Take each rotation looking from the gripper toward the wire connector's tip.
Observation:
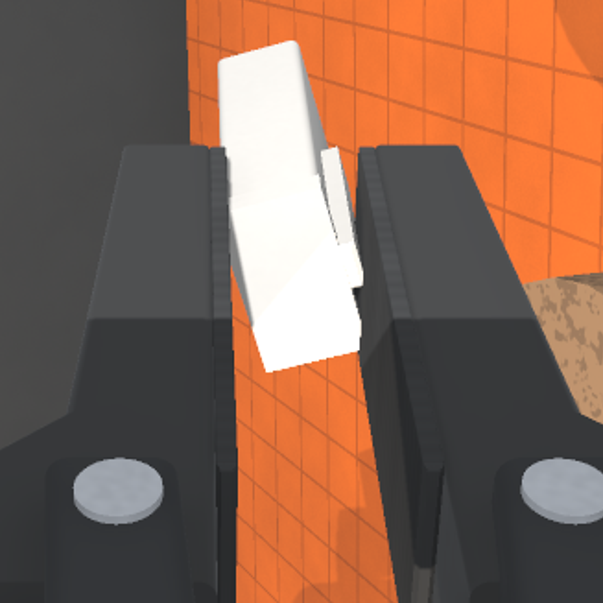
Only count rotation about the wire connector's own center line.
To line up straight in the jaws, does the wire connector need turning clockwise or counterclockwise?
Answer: clockwise
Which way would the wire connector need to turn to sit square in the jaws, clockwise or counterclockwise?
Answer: clockwise
